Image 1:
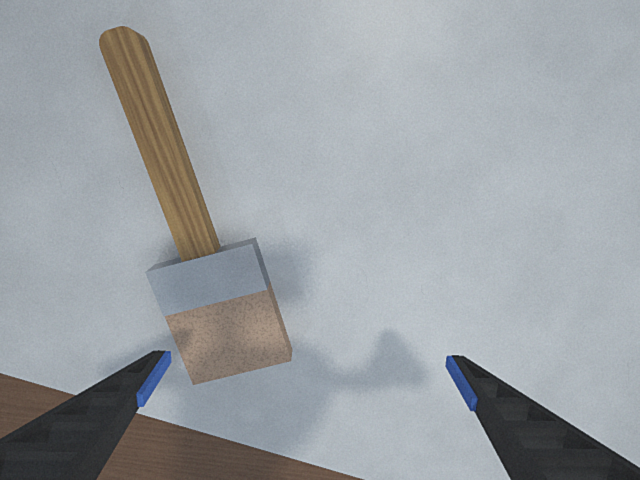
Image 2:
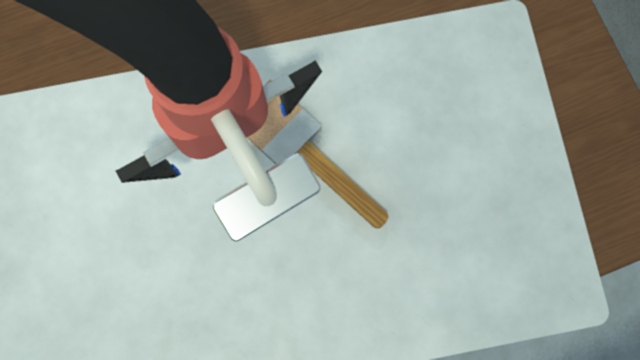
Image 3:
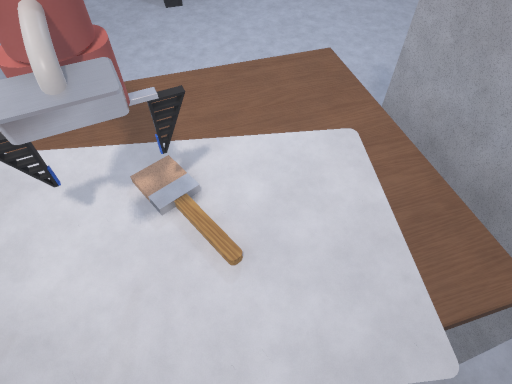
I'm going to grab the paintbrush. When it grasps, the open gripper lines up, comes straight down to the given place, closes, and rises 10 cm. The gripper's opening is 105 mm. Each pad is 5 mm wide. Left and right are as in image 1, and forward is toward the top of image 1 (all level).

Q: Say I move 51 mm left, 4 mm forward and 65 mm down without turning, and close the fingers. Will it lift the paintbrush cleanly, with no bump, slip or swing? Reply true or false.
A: true

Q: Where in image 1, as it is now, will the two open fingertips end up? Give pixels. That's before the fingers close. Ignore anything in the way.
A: (119, 283) and (314, 287)

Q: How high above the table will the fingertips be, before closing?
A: 7 mm

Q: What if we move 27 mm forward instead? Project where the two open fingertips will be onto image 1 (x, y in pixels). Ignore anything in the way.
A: (164, 291) and (451, 297)

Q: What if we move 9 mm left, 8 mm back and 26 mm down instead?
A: (172, 339) and (405, 343)

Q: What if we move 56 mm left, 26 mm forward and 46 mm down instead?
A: (82, 254) and (303, 259)

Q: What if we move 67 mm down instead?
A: (215, 288) and (406, 292)

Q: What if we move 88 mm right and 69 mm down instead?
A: (375, 286) and (561, 289)

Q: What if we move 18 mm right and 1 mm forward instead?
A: (217, 353) and (491, 357)

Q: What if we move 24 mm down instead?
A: (191, 325) and (427, 330)
